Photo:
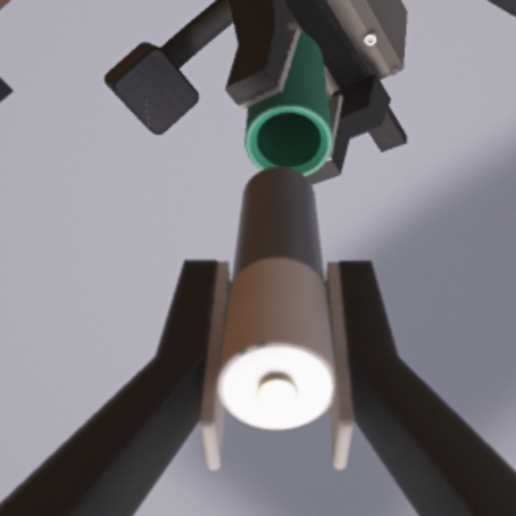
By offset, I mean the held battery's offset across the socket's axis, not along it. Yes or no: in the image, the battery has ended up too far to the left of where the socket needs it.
Yes

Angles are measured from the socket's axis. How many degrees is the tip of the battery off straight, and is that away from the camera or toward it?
12°, away from the camera

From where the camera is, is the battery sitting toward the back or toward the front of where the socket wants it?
front

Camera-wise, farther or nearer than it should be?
Nearer
